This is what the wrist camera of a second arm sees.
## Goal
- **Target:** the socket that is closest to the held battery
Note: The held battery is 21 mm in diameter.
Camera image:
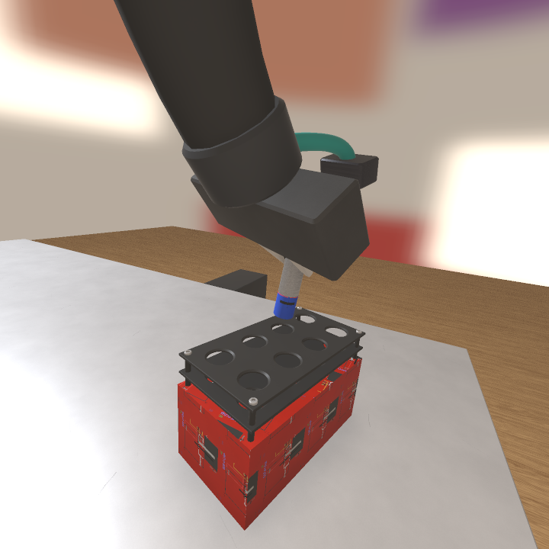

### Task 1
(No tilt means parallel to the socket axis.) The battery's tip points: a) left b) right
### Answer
a
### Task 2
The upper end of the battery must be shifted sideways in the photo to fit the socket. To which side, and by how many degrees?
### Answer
Left, 6.9°
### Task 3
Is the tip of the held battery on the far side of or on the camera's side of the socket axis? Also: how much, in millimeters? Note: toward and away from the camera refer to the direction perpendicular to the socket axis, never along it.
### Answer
Unclear from this view: somewhere between 8.0 mm to the camera's side and 2.0 mm to the far side. I'd look again from closer, or from another side.
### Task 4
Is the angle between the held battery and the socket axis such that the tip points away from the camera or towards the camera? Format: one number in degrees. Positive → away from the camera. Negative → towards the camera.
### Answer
3.1
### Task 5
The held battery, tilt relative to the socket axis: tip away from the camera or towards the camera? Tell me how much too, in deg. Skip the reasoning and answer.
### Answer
Away, 3.1°
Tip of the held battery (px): [283, 314]
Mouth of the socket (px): [282, 328]
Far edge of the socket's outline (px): [283, 323]
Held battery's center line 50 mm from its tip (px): [293, 269]
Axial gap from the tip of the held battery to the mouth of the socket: 16.1 mm
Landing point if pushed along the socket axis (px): [281, 328]
